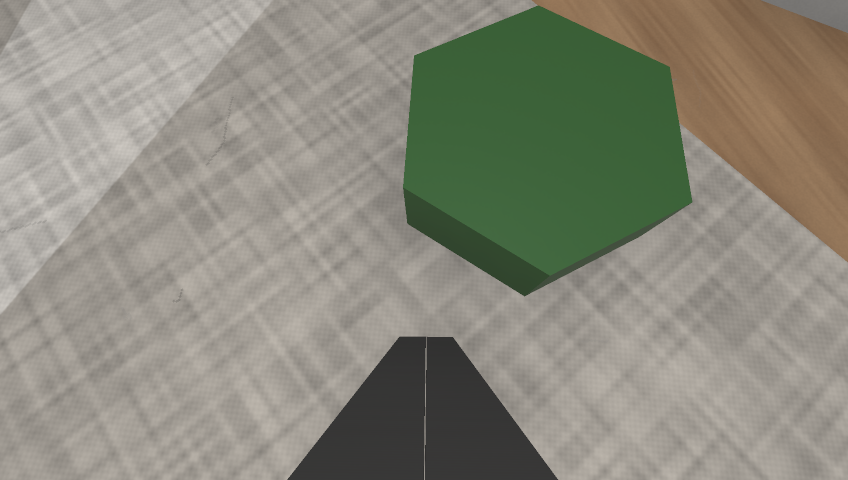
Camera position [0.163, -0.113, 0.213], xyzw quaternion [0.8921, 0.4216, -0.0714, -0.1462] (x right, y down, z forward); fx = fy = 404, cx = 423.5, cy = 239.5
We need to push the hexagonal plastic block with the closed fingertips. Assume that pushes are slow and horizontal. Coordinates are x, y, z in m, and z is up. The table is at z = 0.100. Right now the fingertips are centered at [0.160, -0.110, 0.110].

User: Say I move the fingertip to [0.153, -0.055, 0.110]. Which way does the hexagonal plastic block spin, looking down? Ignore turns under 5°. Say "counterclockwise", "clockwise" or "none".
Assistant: counterclockwise
